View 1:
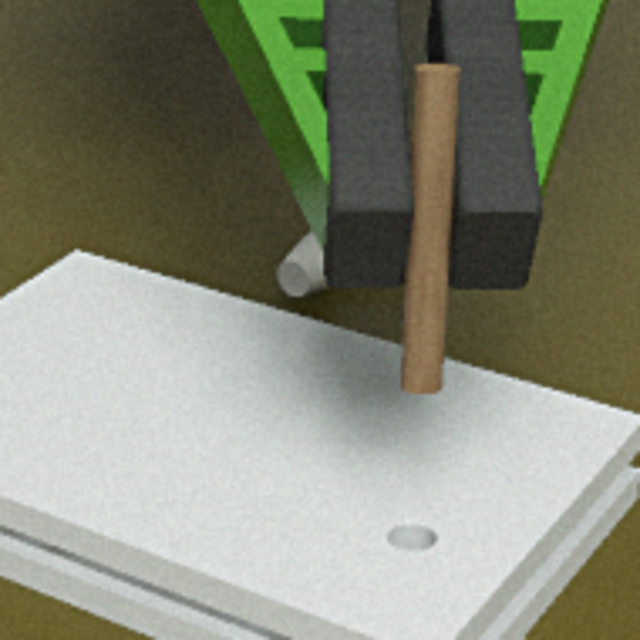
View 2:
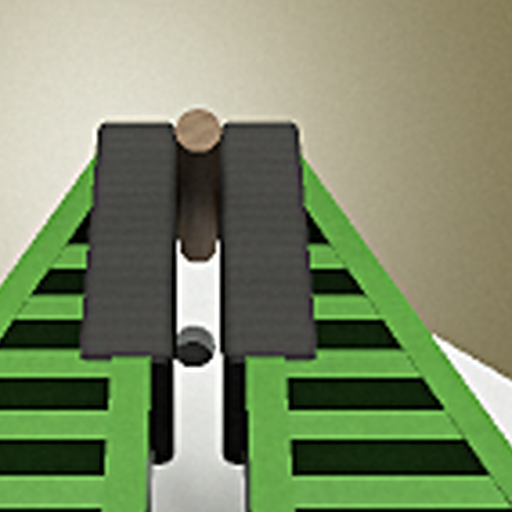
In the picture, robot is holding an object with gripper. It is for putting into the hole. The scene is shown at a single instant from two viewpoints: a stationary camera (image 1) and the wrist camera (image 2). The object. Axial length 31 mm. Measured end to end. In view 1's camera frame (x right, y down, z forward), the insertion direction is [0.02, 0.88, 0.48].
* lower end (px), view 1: [421, 387]
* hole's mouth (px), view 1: [412, 535]
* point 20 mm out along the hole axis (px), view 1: [418, 367]
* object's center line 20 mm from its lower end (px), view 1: [431, 186]
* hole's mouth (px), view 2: [193, 346]
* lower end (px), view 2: [198, 245]
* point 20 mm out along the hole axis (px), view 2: [199, 260]
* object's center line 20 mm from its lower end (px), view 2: [198, 176]
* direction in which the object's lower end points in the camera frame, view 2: [0.00, 0.40, 0.92]
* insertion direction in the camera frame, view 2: [-0.03, 0.55, 0.83]
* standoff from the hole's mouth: 19.1 mm
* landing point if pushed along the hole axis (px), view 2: [192, 328]
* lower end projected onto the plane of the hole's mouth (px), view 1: [415, 549]

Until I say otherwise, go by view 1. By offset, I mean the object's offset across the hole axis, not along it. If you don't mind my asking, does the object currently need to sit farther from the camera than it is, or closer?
farther

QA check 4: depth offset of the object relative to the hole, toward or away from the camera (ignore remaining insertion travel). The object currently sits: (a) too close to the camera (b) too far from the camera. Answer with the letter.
a

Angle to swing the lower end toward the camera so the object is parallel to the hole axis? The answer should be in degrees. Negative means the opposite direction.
-10

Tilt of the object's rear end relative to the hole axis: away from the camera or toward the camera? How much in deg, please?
10 deg away

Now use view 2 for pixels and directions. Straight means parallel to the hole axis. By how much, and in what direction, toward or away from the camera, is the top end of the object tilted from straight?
10° toward the camera
